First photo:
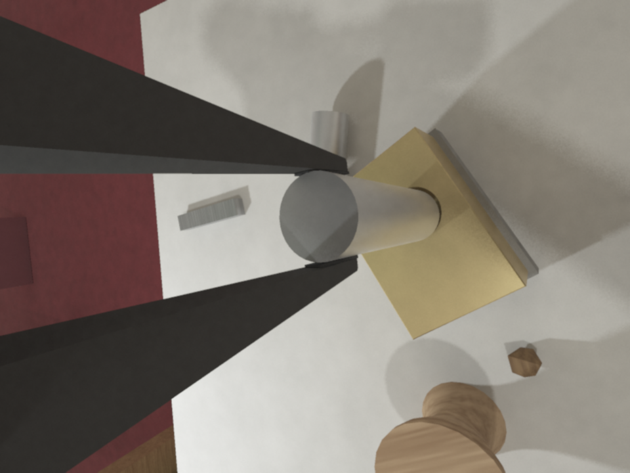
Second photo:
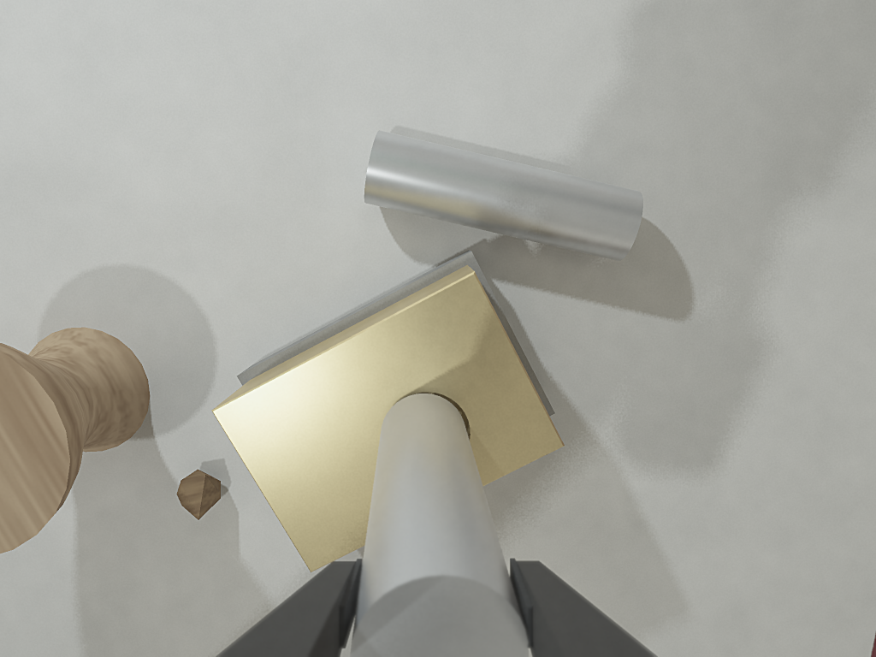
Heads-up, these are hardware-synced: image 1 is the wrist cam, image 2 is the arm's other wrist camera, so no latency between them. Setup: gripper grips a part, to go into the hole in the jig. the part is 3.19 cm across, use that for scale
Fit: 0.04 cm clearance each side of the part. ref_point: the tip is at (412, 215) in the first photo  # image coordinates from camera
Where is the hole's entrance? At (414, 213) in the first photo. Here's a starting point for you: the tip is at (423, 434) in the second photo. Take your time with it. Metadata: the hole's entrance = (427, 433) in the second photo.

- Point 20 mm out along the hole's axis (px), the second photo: (426, 453)
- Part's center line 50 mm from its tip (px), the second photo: (427, 492)
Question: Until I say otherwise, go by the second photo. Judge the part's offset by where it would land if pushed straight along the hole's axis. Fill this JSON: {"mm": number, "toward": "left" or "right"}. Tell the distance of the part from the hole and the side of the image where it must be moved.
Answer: {"mm": 1.6, "toward": "right"}
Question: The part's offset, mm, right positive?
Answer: -1.6 mm
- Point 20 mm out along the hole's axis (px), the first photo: (404, 214)
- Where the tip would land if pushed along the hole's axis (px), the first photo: (414, 215)
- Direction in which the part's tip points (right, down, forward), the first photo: [0.51, -0.05, 0.86]
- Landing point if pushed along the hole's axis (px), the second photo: (423, 432)
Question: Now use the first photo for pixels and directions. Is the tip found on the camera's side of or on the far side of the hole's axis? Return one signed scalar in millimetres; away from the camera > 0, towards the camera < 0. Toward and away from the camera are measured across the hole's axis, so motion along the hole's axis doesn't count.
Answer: +0.6
